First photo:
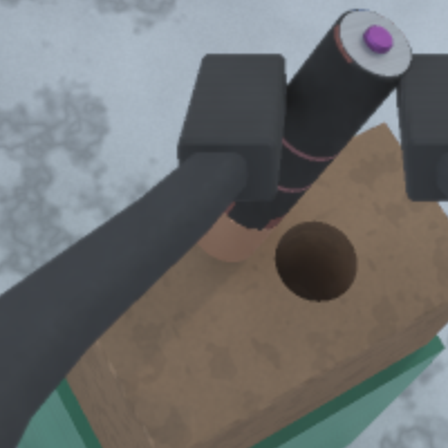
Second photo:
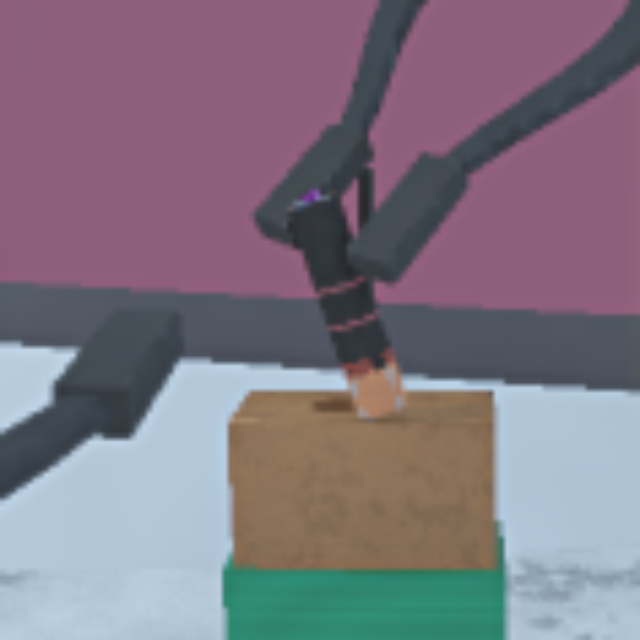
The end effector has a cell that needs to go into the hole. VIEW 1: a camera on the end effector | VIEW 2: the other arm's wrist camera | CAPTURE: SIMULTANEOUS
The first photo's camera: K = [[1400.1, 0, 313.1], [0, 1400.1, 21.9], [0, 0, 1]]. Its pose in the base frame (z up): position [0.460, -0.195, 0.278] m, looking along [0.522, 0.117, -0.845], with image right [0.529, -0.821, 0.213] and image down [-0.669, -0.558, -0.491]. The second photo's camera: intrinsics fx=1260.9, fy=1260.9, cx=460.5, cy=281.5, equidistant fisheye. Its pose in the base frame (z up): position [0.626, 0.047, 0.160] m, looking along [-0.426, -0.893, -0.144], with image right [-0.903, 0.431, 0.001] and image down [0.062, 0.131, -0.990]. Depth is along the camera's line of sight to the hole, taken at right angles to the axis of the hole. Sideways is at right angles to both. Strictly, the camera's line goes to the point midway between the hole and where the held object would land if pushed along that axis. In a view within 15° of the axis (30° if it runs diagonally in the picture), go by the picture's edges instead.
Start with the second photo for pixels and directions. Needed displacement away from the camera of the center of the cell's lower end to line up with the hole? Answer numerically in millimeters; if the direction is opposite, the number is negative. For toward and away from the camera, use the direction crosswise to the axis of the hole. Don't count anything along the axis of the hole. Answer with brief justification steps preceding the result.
The second photo: lower end at (384, 409), hole at (338, 405)
The first photo: lower end at (223, 229), hole at (316, 260)
Let g be the gap along the axis, d the offset away from the second photo's camera, and s the offset to the right in the second photo
s ≈ 9.2 mm
In the second photo it looks -1.0 mm out along the axis: 0.97 g + 0.24 d = -1.0
In the first photo it looks -13.1 mm across the axis (right is positive): 0.92 d - 0.4 s = -13.1
Solving: g = 1.5 mm, d = -10.2 mm
Answer: 10.2
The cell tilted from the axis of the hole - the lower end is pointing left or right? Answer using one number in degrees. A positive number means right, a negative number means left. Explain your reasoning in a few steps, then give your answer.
Lower end at (384, 409)
30 mm back along its center line: (335, 267)
If it were straight, that would be at (382, 259)
The difference has a component of 47.7 px left
At about 5.14 px/mm, that's 47.7 / 5.14 = 9.3 mm
Its tail end leans asin(9.3 / 30) = 18° that way, so its lower end points right
Answer: 18
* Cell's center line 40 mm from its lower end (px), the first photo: (359, 62)
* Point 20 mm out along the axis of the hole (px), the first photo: (350, 206)
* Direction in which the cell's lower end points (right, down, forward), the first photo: [-0.45, 0.60, 0.67]
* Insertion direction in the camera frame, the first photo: [-0.21, 0.49, 0.84]
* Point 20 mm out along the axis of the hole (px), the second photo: (337, 310)
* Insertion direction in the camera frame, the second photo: [0.00, 0.99, 0.14]
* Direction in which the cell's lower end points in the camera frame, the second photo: [0.31, 0.94, 0.16]
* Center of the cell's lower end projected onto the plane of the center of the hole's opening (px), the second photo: (384, 417)
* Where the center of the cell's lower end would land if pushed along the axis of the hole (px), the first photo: (221, 233)
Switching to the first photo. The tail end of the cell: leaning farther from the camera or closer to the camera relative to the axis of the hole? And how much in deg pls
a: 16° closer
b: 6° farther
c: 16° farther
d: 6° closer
c
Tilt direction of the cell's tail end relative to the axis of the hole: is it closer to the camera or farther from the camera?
Farther
